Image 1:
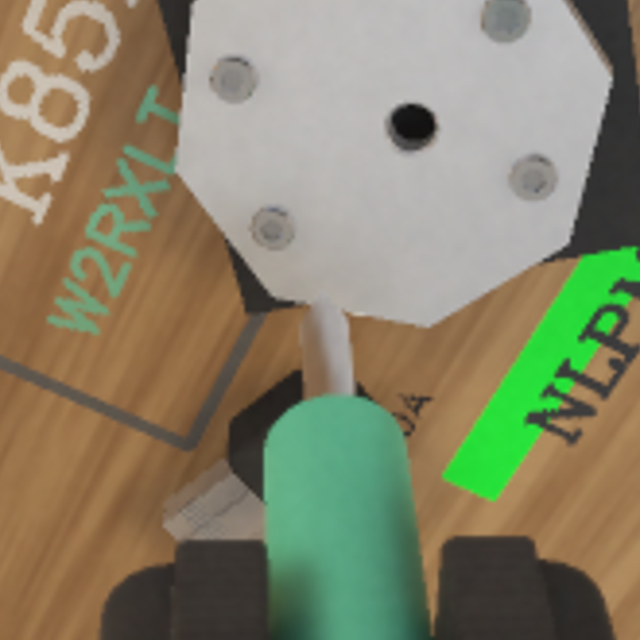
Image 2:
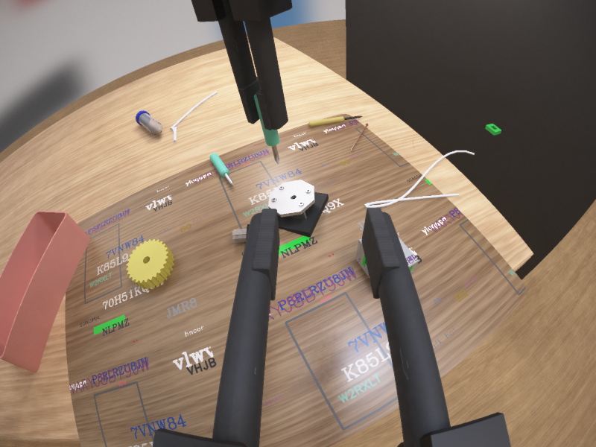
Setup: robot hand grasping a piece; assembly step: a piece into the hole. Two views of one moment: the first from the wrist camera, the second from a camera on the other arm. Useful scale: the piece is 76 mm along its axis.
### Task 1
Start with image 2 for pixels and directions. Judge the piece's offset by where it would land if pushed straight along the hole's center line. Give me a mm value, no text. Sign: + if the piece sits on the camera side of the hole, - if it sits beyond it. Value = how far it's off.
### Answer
-2.3
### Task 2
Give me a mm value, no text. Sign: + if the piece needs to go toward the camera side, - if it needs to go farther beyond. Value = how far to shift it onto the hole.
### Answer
2.3
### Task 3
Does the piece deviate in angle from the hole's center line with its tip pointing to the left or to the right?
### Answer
left
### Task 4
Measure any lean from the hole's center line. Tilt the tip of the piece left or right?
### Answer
Right
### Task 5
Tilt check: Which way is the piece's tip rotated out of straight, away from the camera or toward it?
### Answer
The tip is rotated 11° away from the camera.
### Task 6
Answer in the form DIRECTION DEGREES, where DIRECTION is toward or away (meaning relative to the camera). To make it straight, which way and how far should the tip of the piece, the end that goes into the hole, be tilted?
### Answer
toward 11
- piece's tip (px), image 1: (321, 293)
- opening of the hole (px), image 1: (411, 129)
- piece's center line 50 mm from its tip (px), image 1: (349, 626)
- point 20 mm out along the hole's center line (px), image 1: (391, 194)
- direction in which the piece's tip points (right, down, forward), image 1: [0.01, -0.65, 0.76]
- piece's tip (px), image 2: (278, 164)
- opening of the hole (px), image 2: (293, 197)
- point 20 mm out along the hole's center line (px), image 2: (288, 182)
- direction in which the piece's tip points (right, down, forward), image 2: [0.11, 0.52, 0.85]
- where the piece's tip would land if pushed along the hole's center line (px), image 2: (289, 196)
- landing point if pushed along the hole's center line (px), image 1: (374, 140)
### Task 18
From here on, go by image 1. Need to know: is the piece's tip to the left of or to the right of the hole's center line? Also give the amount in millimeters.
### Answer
left, 3.6 mm
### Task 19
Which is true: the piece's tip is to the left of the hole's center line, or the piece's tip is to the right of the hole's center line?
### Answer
left
